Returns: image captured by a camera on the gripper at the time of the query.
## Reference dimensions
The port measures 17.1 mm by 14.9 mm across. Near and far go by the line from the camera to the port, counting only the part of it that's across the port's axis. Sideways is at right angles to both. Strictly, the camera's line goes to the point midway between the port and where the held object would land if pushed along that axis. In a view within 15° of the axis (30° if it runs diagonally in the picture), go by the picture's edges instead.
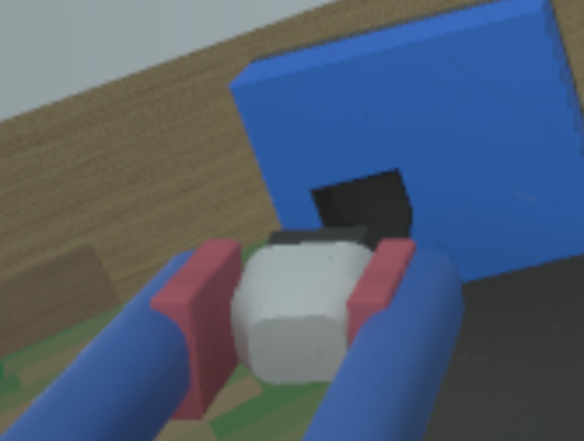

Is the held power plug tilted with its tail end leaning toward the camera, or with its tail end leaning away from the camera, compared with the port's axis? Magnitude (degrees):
2 degrees away

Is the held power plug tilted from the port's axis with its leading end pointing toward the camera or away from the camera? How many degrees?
2 degrees toward

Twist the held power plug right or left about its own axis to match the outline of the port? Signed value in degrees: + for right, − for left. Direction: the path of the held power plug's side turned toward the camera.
-14

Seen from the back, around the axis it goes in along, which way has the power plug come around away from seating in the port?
Clockwise

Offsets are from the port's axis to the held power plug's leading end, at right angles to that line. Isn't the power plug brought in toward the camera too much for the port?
Yes

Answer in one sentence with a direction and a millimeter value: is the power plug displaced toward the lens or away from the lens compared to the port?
It is displaced 1.4 mm toward the lens.

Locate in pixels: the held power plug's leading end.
(324, 262)

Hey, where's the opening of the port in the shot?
(366, 215)

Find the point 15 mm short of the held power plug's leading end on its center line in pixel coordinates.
(309, 310)

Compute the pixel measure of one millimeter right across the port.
5.0

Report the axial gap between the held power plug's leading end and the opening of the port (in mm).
25.7

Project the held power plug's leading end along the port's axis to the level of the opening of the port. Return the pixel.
(354, 202)

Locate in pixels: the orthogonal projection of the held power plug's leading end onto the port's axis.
(338, 275)
